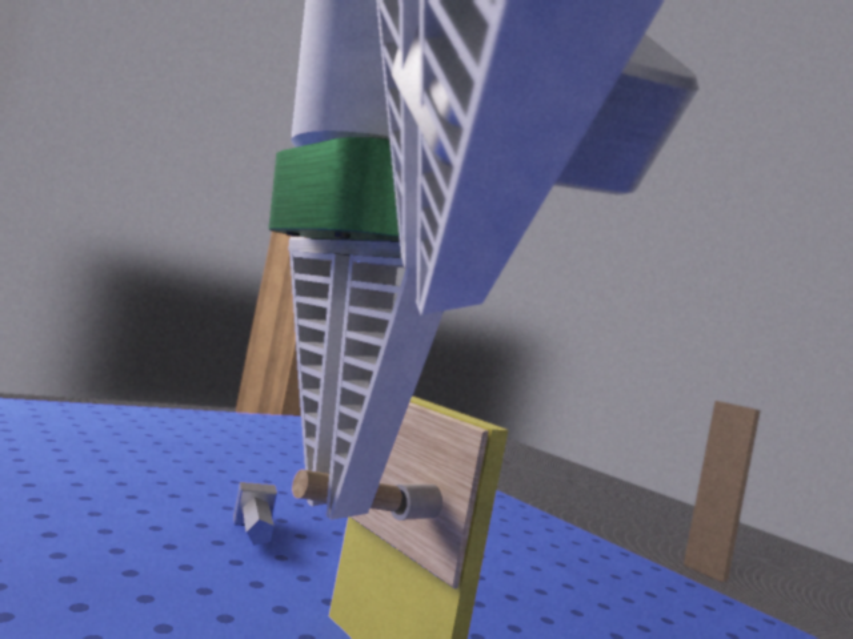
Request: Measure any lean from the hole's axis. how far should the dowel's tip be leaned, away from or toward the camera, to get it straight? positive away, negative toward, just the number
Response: -3°
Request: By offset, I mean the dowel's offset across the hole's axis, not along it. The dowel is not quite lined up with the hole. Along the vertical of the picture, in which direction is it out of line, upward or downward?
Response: Upward
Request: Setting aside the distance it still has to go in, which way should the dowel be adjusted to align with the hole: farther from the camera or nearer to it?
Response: Farther
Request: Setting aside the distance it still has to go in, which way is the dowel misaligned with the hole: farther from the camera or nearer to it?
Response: Nearer
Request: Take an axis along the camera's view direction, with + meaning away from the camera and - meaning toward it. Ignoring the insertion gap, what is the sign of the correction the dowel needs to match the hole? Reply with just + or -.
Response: +
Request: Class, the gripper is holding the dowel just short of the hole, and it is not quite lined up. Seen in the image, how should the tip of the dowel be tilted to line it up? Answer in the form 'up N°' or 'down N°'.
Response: up 8°
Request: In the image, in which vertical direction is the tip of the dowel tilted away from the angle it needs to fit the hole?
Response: Down
